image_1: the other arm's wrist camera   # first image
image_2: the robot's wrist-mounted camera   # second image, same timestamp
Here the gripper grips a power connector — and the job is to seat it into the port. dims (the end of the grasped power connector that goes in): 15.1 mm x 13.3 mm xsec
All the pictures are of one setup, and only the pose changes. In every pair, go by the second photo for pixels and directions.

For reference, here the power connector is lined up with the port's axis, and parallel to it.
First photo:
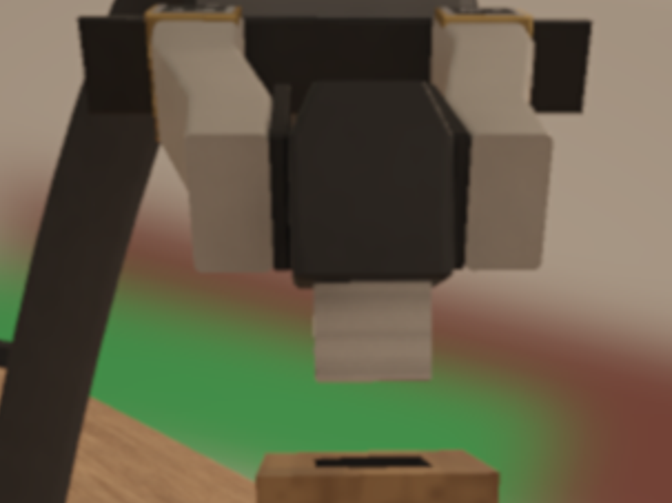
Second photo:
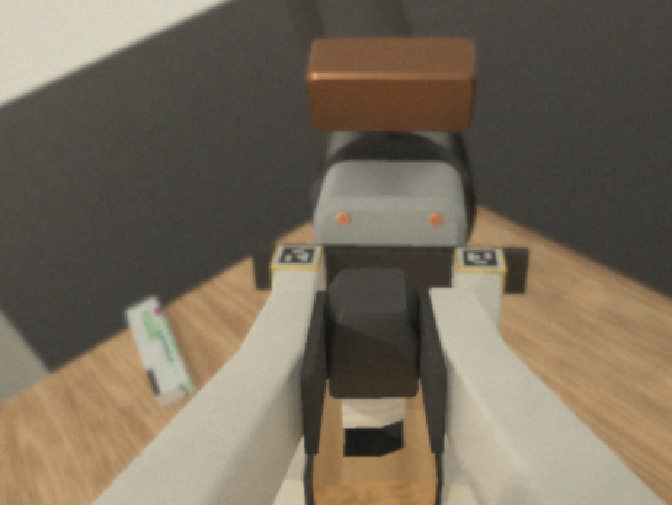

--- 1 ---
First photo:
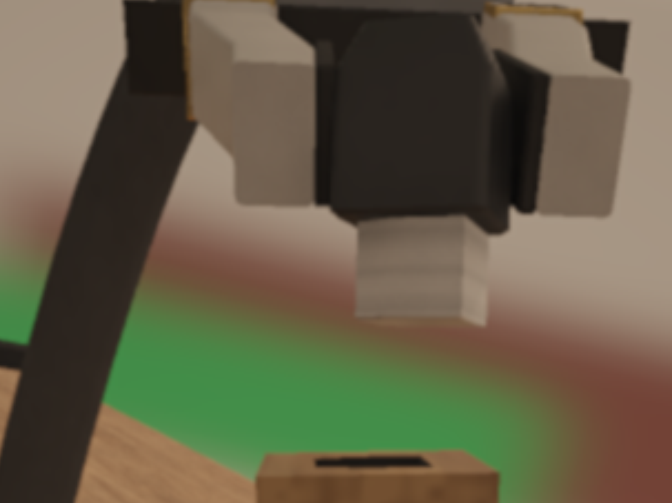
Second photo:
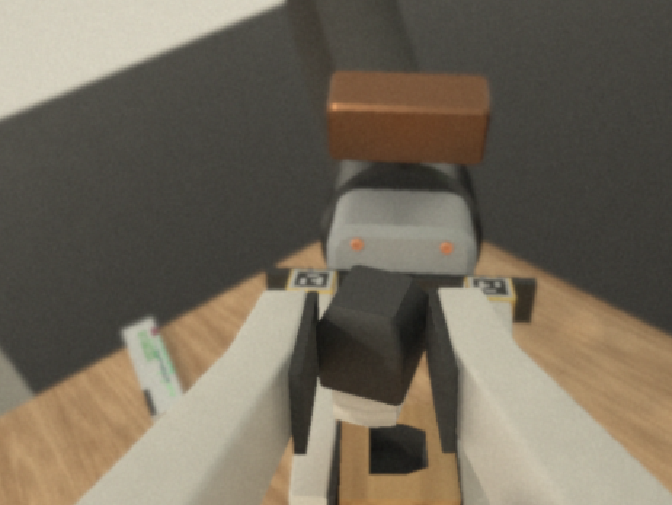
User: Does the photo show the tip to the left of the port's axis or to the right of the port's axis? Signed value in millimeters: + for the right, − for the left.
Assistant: -6
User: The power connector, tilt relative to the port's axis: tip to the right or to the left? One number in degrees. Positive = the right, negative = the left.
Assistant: 2
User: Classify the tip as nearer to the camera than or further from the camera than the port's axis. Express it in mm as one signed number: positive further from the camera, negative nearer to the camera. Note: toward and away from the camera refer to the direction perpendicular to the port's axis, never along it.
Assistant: -1
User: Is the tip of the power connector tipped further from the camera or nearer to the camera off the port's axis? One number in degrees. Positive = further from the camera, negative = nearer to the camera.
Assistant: 2
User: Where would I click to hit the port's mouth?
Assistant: (397,448)
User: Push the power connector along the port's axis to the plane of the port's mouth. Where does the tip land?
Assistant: (371,448)

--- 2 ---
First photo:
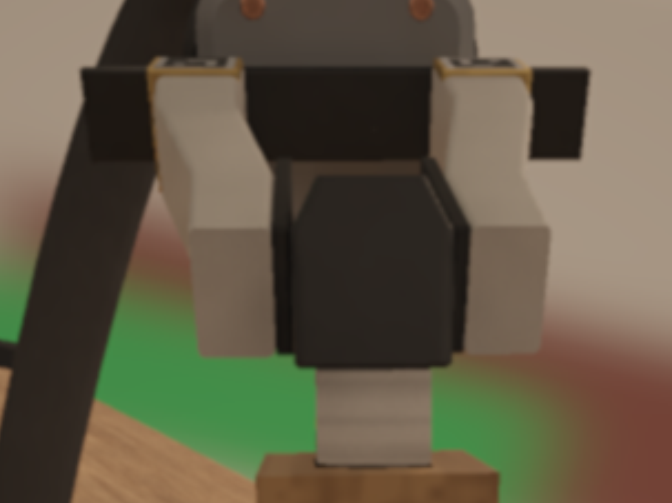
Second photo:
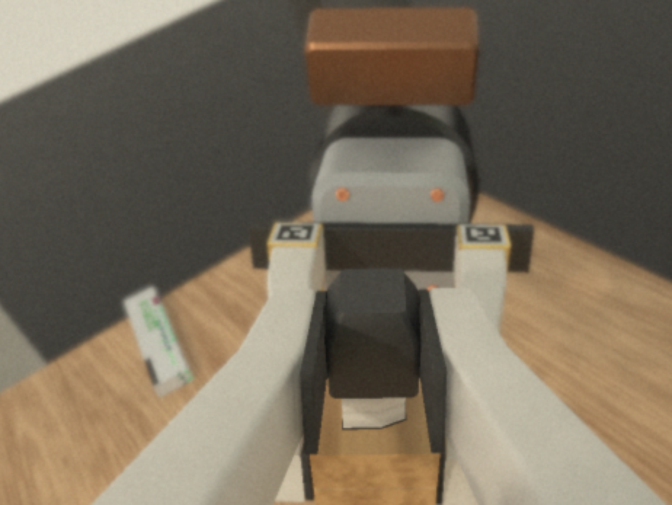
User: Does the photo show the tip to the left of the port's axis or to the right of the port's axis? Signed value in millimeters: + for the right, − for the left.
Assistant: 0
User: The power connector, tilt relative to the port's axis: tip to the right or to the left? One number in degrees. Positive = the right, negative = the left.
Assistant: 0
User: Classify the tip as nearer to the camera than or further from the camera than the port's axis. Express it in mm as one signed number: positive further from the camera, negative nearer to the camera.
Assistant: 0
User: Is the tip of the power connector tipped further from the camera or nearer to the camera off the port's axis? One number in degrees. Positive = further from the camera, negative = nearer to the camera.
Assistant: 0
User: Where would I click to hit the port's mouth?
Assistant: (374,401)
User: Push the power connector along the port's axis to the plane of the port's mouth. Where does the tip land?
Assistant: (374,401)

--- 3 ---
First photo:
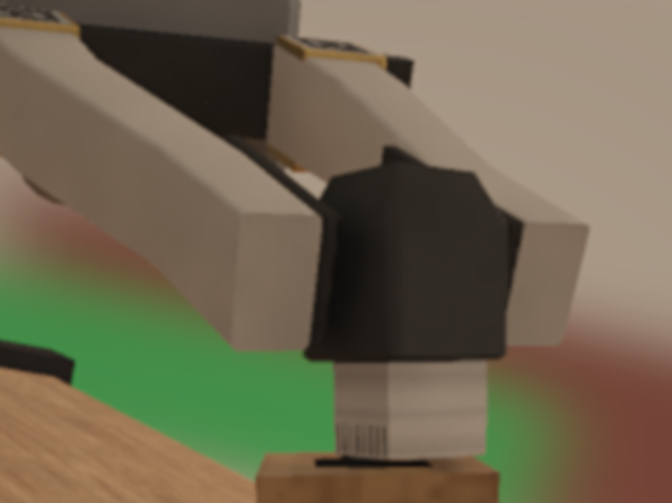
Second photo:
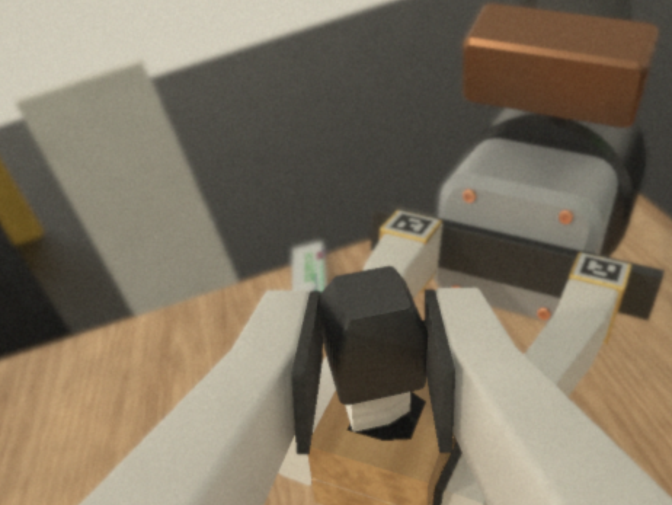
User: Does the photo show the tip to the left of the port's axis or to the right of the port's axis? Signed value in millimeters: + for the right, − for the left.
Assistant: -3
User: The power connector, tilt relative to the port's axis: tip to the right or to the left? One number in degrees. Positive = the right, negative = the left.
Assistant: 0
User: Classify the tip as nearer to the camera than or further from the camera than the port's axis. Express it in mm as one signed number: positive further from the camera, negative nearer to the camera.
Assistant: 3
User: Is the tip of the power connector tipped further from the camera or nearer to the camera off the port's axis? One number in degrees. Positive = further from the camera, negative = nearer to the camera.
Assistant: 0
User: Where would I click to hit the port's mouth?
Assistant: (388,411)
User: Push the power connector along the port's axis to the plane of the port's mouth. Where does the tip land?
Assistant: (374,402)

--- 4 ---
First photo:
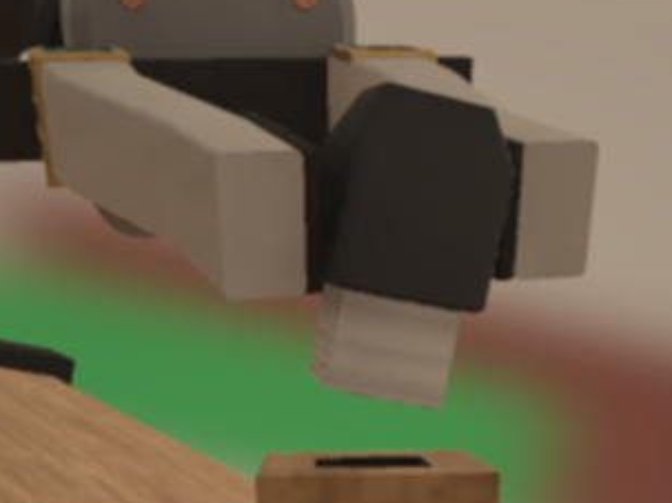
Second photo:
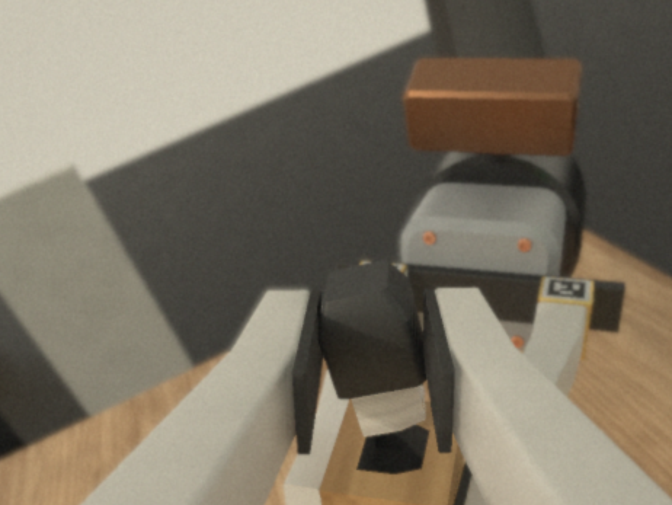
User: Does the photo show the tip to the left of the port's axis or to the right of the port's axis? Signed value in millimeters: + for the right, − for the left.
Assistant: 1
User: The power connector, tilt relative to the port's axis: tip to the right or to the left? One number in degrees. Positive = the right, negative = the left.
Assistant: 9
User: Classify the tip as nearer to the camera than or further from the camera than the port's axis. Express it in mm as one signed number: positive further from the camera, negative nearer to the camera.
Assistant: 2
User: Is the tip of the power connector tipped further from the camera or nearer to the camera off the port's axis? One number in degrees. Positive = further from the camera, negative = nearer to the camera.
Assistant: -9
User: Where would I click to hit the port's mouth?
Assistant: (394,445)
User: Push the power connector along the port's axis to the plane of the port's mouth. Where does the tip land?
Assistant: (397,436)
